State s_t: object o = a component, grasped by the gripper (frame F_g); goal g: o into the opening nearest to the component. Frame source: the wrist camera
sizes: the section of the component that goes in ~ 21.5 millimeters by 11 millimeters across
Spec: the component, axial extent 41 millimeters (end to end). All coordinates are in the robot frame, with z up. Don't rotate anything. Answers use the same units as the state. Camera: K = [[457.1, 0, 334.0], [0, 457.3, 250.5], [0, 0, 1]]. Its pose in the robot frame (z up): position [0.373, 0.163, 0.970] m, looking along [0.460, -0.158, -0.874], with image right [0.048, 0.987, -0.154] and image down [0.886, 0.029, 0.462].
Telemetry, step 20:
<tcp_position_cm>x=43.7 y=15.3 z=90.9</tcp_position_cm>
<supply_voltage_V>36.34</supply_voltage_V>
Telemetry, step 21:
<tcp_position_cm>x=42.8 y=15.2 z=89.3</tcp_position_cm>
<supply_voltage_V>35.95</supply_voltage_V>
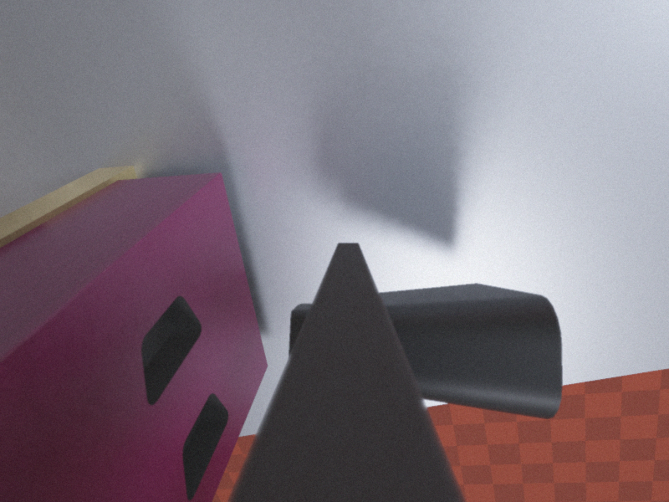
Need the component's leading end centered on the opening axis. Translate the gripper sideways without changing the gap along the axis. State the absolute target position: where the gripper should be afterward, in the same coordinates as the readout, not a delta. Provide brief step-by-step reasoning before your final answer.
Now at x=42.8 y=15.2 z=89.3
Move by x=-0.2 y=0.0 z=0.6
x: 42.8 - 0.2 = 42.6
y: 15.2 + 0.0 = 15.2
z: 89.3 + 0.6 = 89.9
Answer: x=42.6 y=15.2 z=89.9

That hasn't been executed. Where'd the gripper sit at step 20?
x=43.7 y=15.3 z=90.9
